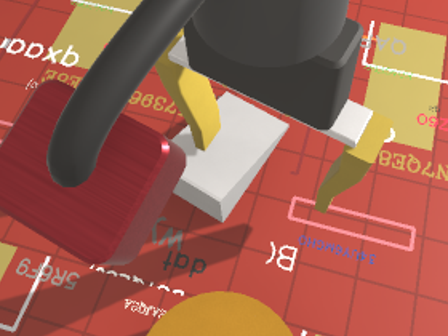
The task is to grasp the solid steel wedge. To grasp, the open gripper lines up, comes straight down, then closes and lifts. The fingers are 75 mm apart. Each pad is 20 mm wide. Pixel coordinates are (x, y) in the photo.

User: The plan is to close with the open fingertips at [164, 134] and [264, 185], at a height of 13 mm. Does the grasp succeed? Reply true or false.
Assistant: true
